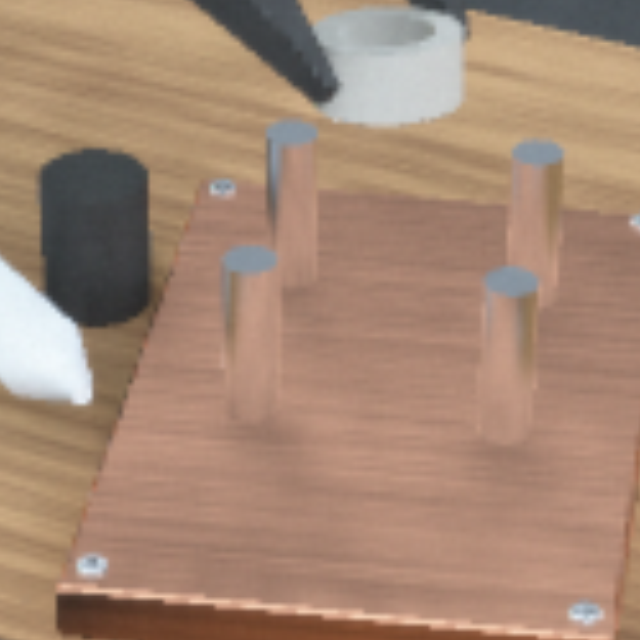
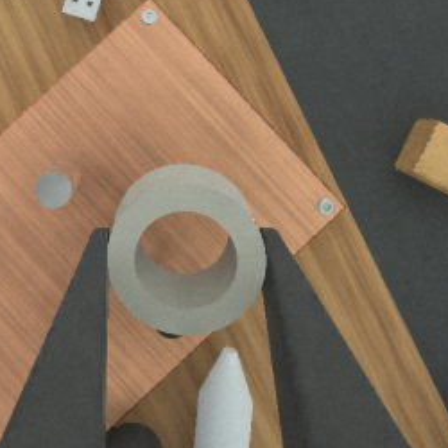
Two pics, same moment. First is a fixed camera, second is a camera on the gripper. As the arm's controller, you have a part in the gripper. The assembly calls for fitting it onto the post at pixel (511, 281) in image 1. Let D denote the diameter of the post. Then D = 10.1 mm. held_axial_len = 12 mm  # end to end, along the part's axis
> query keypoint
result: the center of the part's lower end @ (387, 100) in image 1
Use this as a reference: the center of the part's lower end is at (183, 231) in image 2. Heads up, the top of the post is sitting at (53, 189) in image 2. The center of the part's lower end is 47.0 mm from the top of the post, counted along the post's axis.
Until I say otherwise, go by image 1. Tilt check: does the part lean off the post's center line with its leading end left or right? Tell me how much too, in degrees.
right, 2.2 deg

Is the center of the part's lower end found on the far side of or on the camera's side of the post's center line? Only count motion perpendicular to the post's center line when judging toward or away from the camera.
camera's side

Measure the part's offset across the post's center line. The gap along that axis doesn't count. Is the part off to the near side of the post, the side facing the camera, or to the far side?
near

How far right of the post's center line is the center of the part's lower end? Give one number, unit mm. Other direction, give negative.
-23

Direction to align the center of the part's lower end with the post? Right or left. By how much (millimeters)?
right, 23 mm

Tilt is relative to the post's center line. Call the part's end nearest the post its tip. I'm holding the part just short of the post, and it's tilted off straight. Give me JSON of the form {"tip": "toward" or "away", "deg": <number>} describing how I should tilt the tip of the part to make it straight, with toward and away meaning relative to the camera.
{"tip": "away", "deg": 9.0}

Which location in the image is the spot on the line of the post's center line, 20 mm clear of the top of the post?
(516, 184)

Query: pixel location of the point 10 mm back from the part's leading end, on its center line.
(386, 43)

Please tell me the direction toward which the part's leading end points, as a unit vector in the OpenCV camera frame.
[0.03, 0.87, 0.49]

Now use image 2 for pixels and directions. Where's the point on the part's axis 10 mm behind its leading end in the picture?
(185, 255)

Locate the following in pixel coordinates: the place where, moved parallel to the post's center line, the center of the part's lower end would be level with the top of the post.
(165, 187)

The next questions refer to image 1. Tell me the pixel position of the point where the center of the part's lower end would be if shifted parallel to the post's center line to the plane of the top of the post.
(382, 339)
